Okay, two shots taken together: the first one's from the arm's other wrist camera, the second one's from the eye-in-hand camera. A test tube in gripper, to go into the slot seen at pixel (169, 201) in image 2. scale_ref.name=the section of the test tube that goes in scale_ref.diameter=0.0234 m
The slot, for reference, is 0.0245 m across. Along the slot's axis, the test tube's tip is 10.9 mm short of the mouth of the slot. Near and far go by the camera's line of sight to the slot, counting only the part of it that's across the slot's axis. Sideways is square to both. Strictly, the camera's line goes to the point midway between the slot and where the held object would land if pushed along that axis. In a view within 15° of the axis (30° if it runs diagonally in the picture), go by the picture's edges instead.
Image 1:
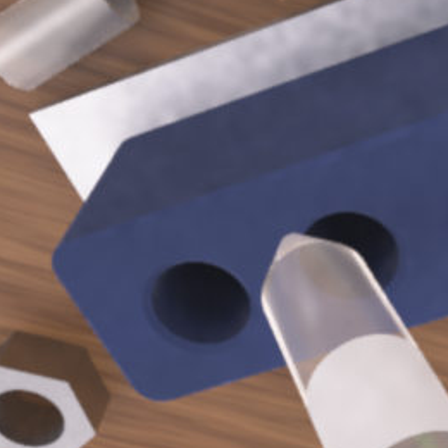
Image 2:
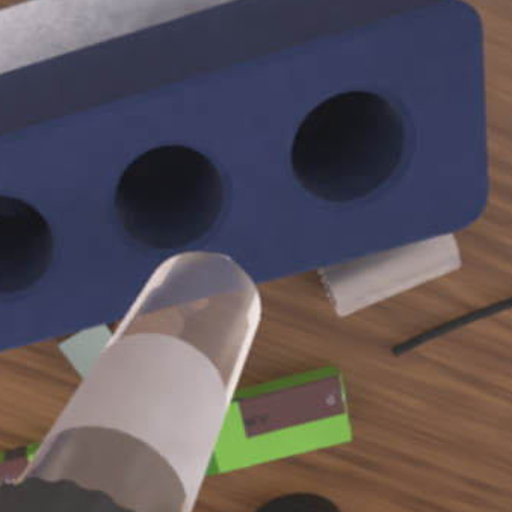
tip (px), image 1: x=292, y=245
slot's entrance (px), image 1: x=348, y=260
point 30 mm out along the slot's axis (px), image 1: x=339, y=330
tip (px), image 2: x=221, y=266
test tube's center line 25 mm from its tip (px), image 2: x=197, y=314
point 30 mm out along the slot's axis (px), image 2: x=187, y=256
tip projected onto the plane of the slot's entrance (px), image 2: x=213, y=247
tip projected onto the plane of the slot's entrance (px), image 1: x=297, y=222
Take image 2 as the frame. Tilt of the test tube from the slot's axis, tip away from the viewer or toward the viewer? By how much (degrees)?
away, 9°
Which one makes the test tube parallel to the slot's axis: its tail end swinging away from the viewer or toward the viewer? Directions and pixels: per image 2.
away
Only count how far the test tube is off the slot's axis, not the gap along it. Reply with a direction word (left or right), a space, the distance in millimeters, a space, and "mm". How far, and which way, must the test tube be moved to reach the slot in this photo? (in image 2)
left 5.7 mm
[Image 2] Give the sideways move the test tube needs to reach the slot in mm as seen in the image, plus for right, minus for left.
-5.7 mm
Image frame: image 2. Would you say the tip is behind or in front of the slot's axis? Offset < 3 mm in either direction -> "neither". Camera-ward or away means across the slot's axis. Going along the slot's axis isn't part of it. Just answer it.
behind
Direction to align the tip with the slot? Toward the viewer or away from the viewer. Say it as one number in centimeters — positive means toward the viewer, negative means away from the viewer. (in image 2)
1.43
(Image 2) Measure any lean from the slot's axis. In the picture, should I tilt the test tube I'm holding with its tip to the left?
Yes
